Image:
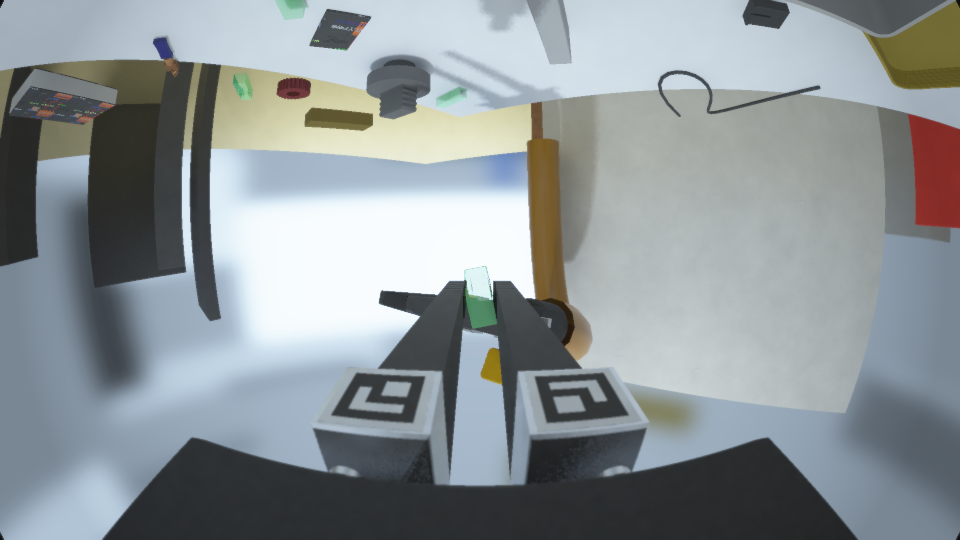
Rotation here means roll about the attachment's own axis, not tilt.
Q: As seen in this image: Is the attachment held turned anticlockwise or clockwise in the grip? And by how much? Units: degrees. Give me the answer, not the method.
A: Anticlockwise, 11°
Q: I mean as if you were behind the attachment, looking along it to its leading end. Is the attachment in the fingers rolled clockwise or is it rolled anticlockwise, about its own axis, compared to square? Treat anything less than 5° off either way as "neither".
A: Anticlockwise
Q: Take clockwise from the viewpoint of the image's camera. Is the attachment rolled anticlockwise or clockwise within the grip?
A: Anticlockwise
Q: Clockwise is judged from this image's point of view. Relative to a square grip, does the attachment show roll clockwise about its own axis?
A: No
